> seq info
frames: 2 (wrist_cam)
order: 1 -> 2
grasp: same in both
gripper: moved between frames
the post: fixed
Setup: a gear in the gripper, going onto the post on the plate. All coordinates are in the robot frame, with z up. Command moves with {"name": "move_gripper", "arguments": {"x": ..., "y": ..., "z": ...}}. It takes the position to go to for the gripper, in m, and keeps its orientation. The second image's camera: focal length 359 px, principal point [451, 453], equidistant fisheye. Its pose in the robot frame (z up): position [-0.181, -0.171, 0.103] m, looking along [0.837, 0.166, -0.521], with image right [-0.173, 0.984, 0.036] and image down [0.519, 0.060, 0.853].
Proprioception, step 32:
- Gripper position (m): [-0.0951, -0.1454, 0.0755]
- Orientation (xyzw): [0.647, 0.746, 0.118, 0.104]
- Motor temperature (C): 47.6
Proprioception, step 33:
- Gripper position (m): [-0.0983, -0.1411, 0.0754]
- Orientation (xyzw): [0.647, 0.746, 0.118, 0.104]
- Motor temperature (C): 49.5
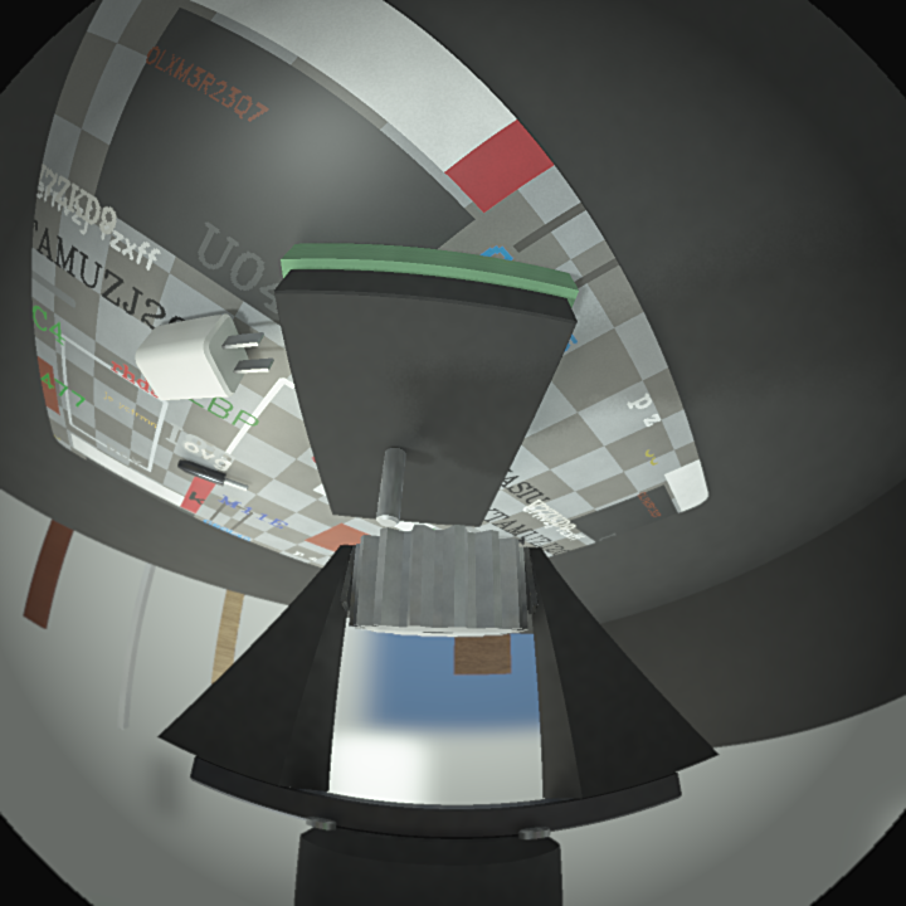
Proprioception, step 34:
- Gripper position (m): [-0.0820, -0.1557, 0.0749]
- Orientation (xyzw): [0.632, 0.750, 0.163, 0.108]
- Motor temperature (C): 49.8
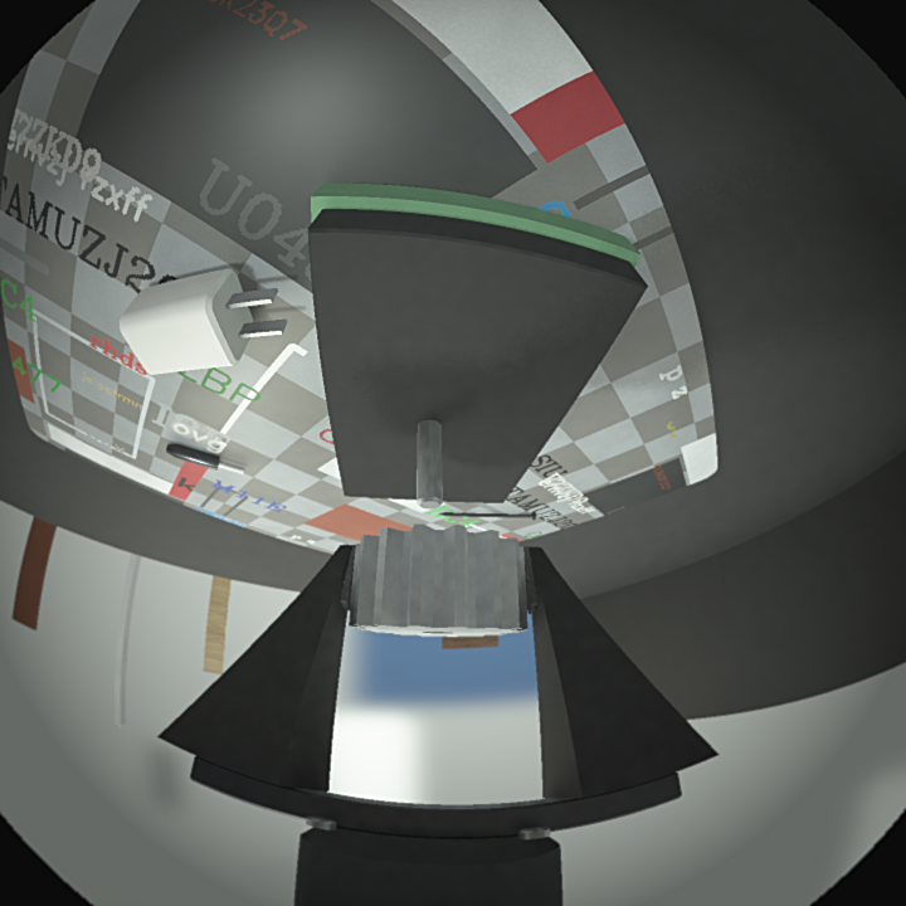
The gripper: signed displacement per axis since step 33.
[0.0163, -0.0146, -0.0005]
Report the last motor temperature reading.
49.8 C
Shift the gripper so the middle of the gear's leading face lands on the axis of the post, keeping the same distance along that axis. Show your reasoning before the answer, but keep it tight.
Now at [-0.0820, -0.1557, 0.0749]
Move by [0.0042, -0.0022, 0.0000]
x: -0.0820 + 0.0042 = -0.0778
y: -0.1557 - 0.0022 = -0.1579
z: 0.0749 + 0.0000 = 0.0749
=> {"name": "move_gripper", "arguments": {"x": -0.0778, "y": -0.1579, "z": 0.0749}}
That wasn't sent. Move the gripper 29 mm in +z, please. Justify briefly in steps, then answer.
Now at [-0.0820, -0.1557, 0.0749]
Move by [0.0000, 0.0000, 0.0290]
x: -0.0820 + 0.0000 = -0.0820
y: -0.1557 + 0.0000 = -0.1557
z: 0.0749 + 0.0290 = 0.1039
=> {"name": "move_gripper", "arguments": {"x": -0.0820, "y": -0.1557, "z": 0.1039}}
